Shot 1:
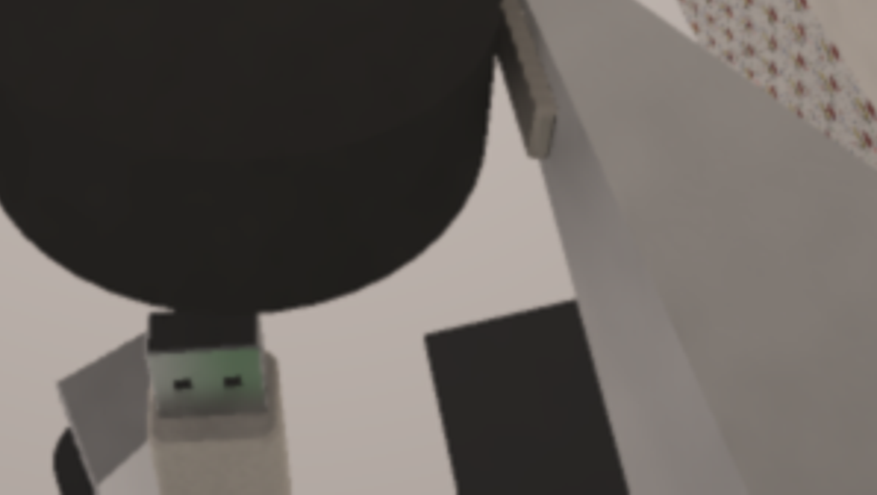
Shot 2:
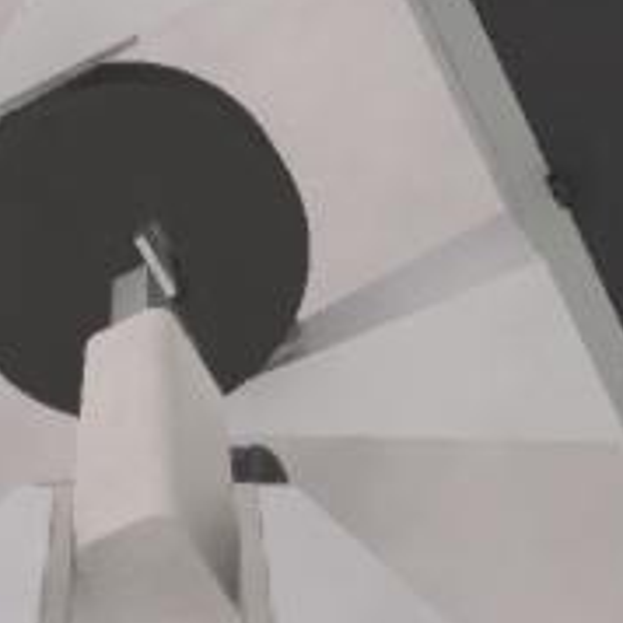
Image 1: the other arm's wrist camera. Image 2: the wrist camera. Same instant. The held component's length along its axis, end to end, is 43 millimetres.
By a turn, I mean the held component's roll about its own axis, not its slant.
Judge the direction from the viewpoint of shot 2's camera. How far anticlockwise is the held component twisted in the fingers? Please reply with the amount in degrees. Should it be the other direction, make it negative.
28
